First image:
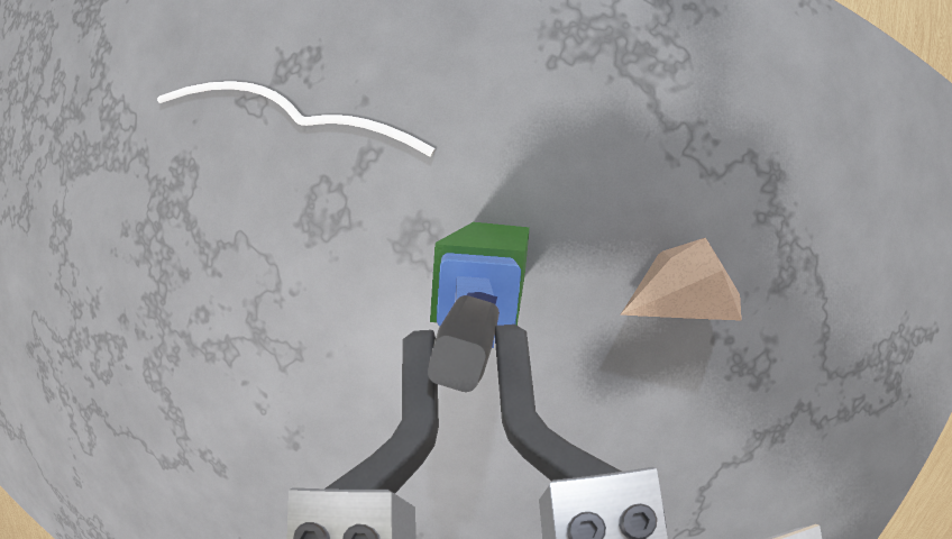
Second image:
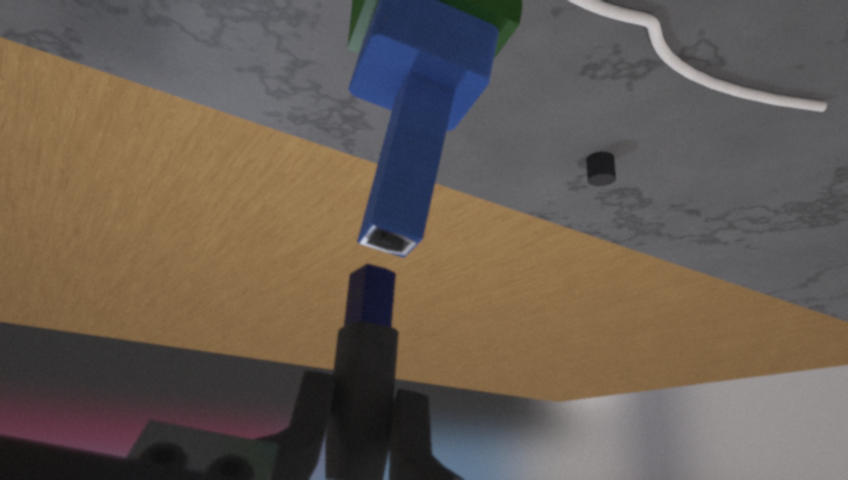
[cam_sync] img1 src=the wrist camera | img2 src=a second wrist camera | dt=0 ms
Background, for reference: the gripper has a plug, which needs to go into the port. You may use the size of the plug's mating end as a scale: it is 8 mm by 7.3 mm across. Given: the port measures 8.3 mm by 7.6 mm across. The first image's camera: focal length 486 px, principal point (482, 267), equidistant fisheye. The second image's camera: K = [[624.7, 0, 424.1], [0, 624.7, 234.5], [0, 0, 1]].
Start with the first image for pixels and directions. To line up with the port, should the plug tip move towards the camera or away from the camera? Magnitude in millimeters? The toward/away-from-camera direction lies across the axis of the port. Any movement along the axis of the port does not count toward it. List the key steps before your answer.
The first image: tip at (479, 307), port at (475, 327)
The second image: tip at (374, 271), port at (388, 241)
Let g be the gap along the axis, d the offset away from the first image's camera, and s the offset to the right in the first image
s ≈ 1.6 mm
In the first image it looks -4.7 mm out along the axis: 0.3 g + 0.95 d - 0.02 s = -4.7
In the second image it looks 6.6 mm out along the axis: 0.91 g - 0.4 d + 0.01 s = 6.6
Solving: g = 4.5 mm, d = -6.3 mm
Answer: Away, 6.3 mm
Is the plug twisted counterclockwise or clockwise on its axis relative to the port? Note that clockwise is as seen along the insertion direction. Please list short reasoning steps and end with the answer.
Across its tip, its midline runs from (464, 303) to (493, 311)
Matched to the port, that would run from (464, 305) to (493, 309)
So it's rolled about 11° clockwise
Answer: Clockwise
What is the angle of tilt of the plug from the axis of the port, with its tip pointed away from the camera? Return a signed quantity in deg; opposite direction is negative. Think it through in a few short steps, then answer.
Tip at (479, 307)
30 mm back along its center line: (463, 346)
If it were straight, that would be at (486, 348)
The difference has a component of 5.3 px towards the camera
At about 5.01 px/mm, that's 5.3 / 5.01 = 1.1 mm
Its rear end leans asin(1.1 / 30) = 2° that way, so its tip points away from the camera
Answer: +2
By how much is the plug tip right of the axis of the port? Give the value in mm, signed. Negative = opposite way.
+1.6
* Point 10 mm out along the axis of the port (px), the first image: (477, 339)
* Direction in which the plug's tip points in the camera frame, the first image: [0.09, -0.16, 0.98]
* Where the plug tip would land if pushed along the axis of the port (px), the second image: (378, 252)
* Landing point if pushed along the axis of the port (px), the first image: (478, 302)
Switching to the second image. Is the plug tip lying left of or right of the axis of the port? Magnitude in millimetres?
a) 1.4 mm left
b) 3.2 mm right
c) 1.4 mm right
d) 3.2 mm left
a
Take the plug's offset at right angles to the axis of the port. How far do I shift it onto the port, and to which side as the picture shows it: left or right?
1.4 mm to the right
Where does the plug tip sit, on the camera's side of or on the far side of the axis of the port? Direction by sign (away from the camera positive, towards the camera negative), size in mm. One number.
+6.3
